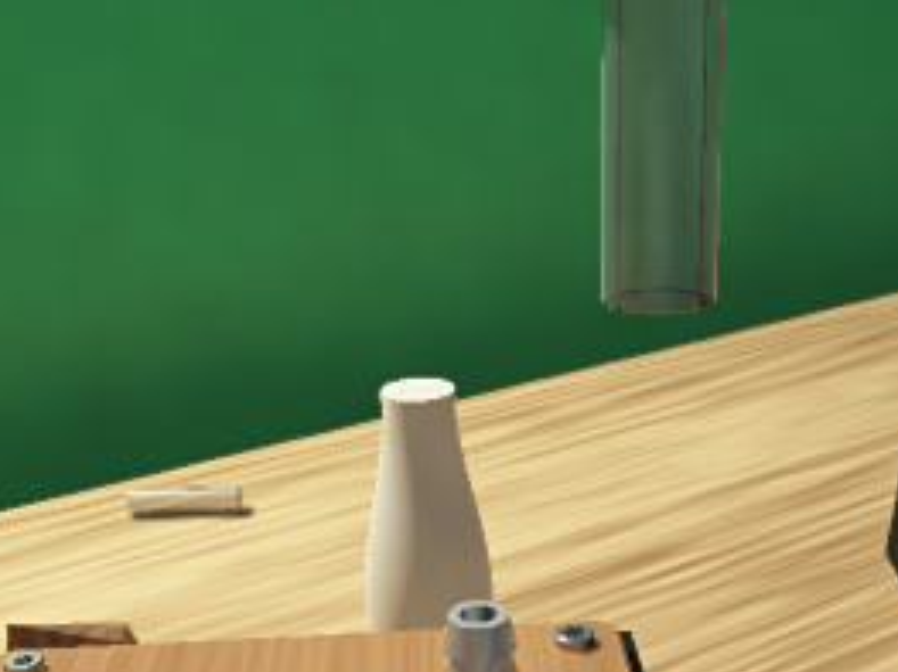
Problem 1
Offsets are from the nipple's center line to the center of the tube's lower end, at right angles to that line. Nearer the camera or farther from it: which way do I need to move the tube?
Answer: Nearer the camera.
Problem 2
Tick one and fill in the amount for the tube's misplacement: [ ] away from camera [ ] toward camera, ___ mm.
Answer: Away from camera, 11.9 mm
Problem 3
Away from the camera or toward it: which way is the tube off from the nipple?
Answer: away
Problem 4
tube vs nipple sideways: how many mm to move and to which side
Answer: 17.4 mm, left
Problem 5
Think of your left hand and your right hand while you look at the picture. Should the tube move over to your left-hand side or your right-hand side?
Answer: It should move over to the left-hand side.
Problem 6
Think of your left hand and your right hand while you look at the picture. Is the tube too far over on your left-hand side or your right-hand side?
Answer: It's too far over on the right-hand side.
